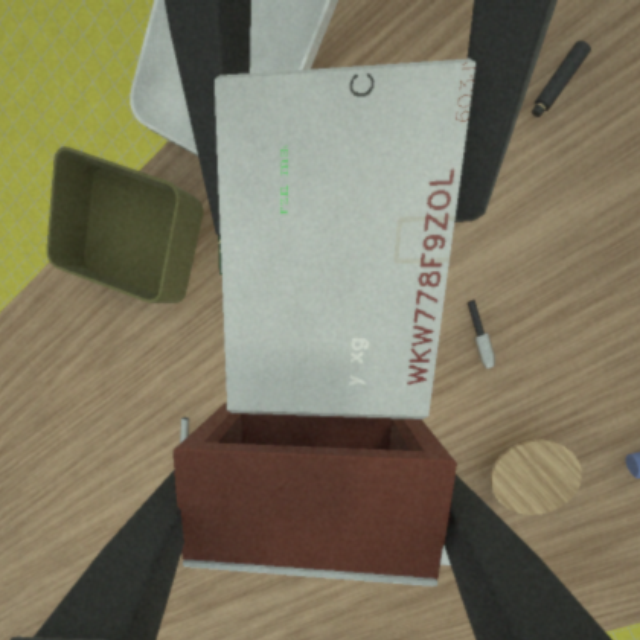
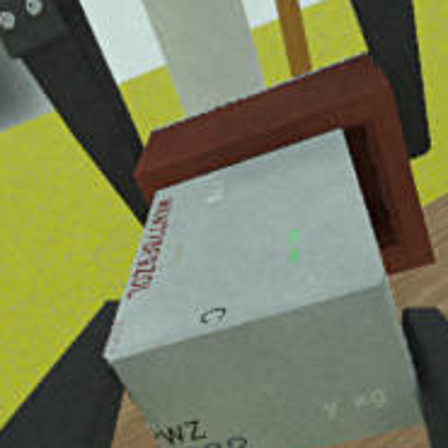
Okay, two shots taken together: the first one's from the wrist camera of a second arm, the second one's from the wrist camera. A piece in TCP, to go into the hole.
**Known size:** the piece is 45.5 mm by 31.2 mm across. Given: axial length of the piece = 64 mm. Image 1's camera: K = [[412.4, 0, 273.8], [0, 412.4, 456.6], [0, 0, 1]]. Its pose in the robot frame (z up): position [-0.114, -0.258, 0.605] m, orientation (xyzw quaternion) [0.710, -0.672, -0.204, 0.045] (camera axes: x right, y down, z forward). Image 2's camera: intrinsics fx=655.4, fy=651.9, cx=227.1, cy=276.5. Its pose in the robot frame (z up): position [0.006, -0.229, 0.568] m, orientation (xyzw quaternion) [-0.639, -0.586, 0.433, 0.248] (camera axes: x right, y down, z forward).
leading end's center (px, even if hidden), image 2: [268, 215]
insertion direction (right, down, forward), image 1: [0.00, 0.94, 0.34]

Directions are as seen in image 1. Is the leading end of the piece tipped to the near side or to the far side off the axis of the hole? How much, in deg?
0.0°
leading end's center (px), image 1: [325, 402]
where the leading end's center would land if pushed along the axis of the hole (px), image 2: [267, 200]

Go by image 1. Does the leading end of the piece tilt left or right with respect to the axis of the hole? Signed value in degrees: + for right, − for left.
0.0

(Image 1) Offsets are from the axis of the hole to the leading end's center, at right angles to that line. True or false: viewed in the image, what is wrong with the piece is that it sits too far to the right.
True

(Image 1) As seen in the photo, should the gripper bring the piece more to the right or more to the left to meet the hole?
It should bring it more to the left.

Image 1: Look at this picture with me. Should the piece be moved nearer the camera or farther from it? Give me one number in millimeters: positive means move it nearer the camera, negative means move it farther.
-7.3 mm

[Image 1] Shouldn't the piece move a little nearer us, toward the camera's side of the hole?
No
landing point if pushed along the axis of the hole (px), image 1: [324, 432]
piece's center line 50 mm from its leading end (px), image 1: [335, 180]
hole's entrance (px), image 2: [289, 220]

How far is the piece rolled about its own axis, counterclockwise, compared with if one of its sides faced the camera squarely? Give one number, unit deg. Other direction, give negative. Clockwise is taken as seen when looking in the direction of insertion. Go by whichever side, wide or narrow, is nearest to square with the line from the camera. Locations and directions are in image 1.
0.0
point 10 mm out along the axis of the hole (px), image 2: [290, 239]
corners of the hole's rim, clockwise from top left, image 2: [173, 192], [365, 126], [400, 248], [224, 299]
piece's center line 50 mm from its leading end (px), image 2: [269, 341]
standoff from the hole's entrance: 8.4 mm
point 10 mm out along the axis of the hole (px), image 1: [314, 390]
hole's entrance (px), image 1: [313, 425]

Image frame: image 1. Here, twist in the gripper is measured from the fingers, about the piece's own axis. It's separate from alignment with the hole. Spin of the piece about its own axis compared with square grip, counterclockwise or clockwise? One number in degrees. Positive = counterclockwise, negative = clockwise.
21.0

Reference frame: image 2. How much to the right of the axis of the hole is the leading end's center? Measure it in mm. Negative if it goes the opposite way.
-5.2

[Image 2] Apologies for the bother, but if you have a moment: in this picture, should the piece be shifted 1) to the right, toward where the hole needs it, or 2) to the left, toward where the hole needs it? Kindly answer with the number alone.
1

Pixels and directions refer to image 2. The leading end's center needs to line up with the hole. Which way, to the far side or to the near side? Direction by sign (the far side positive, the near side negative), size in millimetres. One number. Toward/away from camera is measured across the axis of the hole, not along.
6.0

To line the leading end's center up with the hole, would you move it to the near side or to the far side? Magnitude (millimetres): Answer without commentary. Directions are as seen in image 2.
far side, 6.0 mm
